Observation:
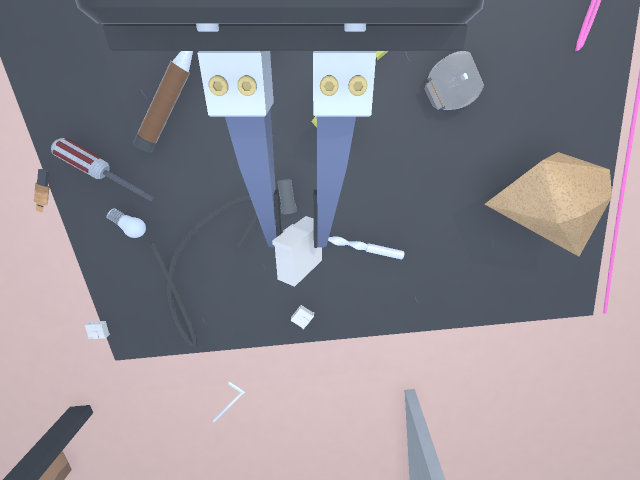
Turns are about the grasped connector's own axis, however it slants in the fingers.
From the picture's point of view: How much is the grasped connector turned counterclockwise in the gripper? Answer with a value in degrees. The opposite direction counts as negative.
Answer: -31.8
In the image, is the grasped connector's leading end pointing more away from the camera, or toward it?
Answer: away
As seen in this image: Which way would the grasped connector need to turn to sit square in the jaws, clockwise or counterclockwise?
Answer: counterclockwise
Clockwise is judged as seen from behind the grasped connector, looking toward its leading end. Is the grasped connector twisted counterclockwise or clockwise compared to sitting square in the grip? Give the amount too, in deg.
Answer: 31.8° clockwise
